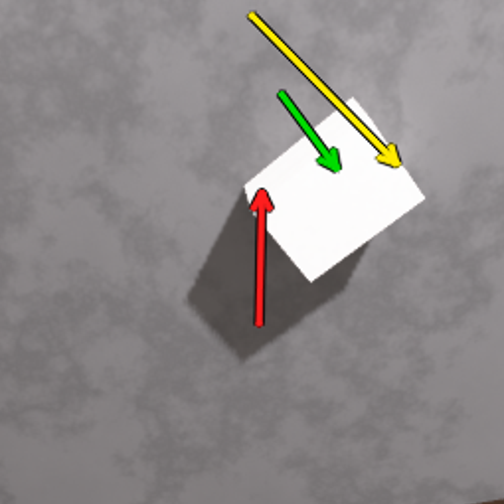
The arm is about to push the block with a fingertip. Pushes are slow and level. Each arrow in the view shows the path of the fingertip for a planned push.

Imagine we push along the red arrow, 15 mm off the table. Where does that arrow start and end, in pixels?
From (259, 323) to (262, 192)

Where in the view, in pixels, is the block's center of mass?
(331, 191)

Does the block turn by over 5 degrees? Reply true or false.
true
